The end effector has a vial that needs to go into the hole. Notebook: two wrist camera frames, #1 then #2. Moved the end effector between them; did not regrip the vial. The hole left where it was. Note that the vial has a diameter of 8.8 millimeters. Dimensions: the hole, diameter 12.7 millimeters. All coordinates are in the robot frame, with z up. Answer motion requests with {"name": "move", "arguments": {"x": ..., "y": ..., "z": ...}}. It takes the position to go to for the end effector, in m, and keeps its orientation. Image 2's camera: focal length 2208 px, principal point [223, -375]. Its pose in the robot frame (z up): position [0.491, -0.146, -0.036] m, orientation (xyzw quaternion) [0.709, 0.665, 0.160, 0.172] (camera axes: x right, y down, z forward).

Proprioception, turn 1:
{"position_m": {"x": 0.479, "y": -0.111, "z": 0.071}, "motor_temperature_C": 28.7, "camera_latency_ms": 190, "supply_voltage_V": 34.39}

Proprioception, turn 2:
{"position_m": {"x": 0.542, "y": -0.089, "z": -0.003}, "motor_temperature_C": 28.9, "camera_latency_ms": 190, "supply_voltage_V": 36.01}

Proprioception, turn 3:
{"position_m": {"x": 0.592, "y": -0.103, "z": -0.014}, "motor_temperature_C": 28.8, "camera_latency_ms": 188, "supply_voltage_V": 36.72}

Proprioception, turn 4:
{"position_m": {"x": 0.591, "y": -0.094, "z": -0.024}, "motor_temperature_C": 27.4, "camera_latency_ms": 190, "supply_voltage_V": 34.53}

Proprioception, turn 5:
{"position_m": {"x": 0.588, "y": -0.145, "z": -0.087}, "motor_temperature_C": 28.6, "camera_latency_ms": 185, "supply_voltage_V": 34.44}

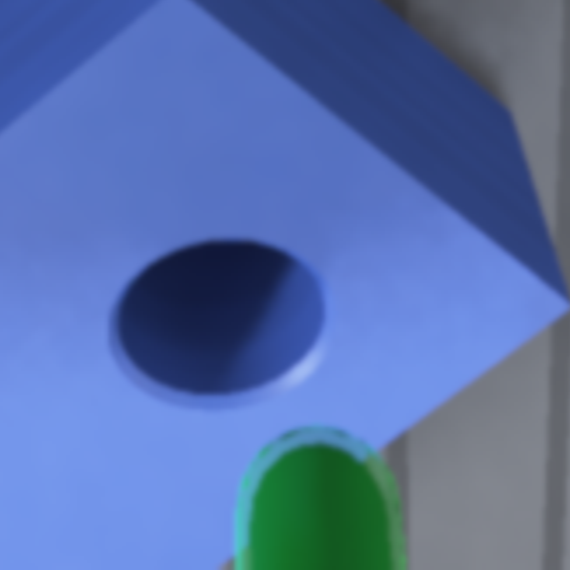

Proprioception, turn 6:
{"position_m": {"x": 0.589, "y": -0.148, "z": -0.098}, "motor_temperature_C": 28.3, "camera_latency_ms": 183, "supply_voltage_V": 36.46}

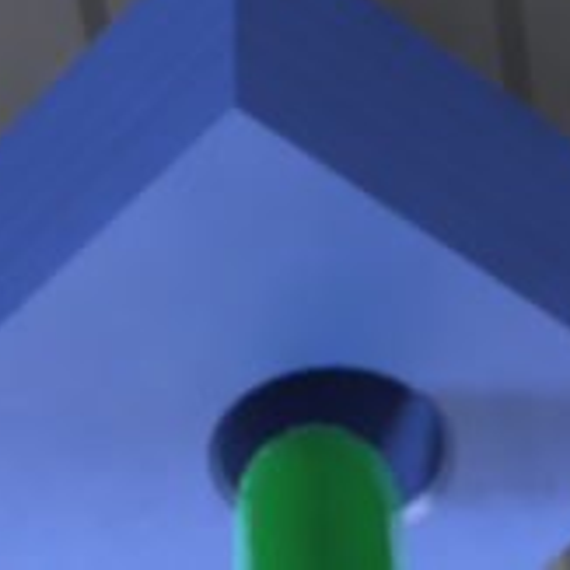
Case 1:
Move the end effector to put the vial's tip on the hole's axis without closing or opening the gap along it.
{"name": "move", "arguments": {"x": 0.590, "y": -0.147, "z": -0.098}}
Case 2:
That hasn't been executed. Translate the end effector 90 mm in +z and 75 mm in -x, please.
{"name": "move", "arguments": {"x": 0.514, "y": -0.148, "z": -0.008}}
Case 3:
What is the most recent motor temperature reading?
28.3 C
